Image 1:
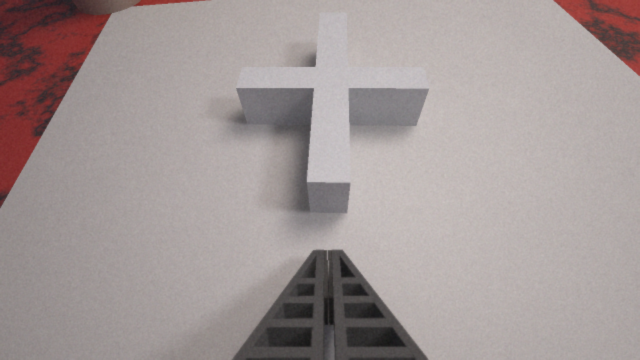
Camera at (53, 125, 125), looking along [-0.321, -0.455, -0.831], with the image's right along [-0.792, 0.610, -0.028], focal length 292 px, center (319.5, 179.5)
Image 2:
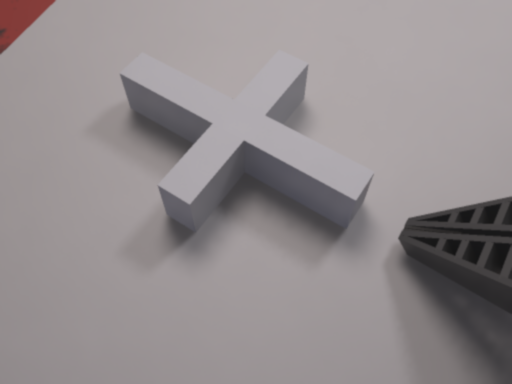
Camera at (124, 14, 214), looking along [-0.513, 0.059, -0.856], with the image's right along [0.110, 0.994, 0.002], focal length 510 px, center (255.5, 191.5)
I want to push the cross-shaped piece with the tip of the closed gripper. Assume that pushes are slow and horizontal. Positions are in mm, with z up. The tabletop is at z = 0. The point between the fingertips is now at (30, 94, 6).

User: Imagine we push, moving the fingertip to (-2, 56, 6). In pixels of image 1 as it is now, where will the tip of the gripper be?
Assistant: (330, 164)

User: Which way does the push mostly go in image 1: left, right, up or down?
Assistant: up

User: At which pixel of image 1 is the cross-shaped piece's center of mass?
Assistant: (331, 97)

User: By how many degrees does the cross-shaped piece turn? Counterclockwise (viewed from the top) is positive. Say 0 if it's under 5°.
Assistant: 0
